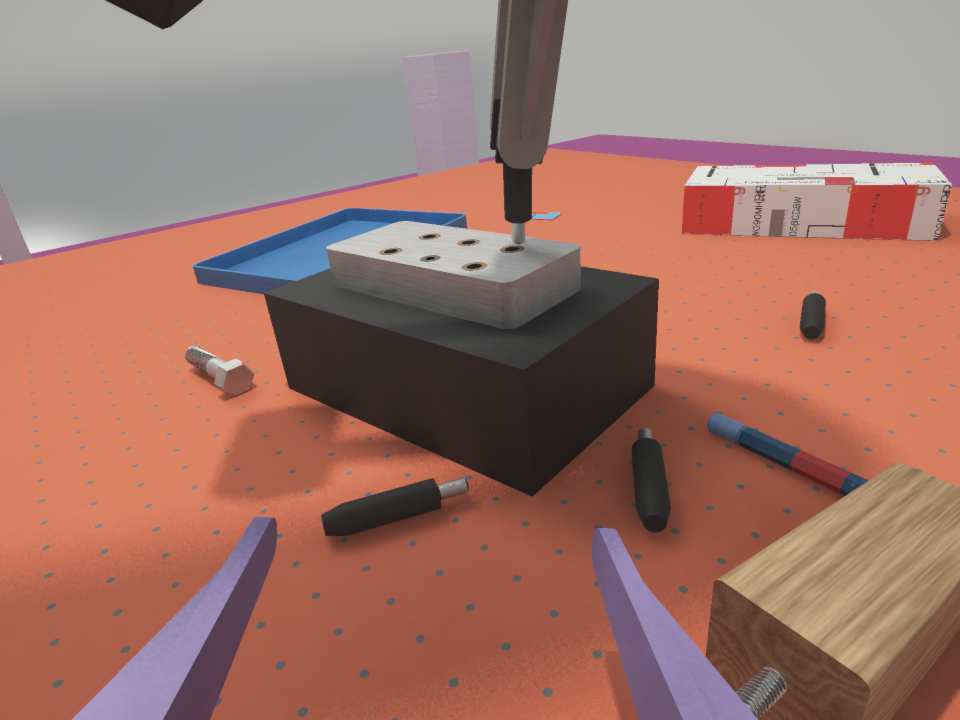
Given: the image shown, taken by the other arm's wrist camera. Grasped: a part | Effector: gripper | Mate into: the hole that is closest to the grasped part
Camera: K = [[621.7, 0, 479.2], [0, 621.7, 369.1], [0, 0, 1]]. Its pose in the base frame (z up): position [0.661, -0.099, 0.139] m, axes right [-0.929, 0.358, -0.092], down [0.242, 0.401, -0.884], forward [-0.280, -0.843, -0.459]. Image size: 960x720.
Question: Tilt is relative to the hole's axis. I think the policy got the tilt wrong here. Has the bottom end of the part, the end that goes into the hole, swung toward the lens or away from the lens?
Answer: away

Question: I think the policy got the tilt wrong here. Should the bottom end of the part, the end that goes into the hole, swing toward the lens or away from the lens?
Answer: toward

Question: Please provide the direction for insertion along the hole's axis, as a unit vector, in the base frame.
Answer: [0.00, 0.00, -1.00]

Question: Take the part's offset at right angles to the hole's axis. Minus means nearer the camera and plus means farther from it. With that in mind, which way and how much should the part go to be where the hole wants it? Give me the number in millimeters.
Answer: -2.8 mm

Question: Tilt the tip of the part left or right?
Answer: Right

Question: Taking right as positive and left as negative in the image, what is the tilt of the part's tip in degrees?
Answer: -2°

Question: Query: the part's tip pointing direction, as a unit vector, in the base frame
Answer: [-0.06, -0.25, -0.97]

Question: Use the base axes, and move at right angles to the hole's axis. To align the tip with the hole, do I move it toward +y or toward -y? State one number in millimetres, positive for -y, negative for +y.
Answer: -1.5

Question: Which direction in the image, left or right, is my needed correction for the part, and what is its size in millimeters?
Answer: Left, 2.8 mm

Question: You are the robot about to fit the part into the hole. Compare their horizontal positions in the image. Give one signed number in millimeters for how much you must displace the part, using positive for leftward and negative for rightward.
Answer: +2.8 mm

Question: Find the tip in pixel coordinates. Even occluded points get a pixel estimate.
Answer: (518, 241)

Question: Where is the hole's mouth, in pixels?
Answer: (512, 249)

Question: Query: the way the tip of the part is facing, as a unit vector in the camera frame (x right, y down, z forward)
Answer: [0.06, 0.74, 0.67]

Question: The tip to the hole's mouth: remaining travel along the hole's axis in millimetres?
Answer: 1.9 mm

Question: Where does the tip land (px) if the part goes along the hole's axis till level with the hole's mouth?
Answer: (519, 246)

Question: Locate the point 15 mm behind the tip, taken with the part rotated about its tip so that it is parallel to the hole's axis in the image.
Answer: (516, 203)

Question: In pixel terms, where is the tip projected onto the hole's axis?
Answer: (511, 244)
